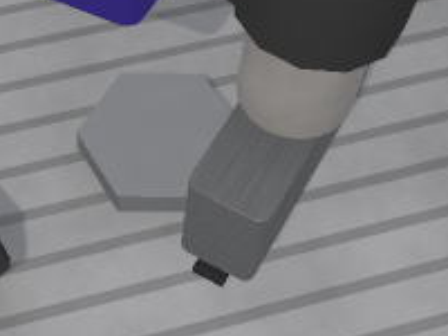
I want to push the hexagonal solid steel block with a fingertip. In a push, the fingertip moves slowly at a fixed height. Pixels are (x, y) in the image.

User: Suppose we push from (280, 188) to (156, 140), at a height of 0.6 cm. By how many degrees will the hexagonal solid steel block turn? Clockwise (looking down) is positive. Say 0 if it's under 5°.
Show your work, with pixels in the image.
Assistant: In the image, it goes mostly left.
The center of mass is at (160, 141).
The push's line passes through the center of mass.
Pushing left, through the center of mass, slides it with almost no turn.
Answer: 0
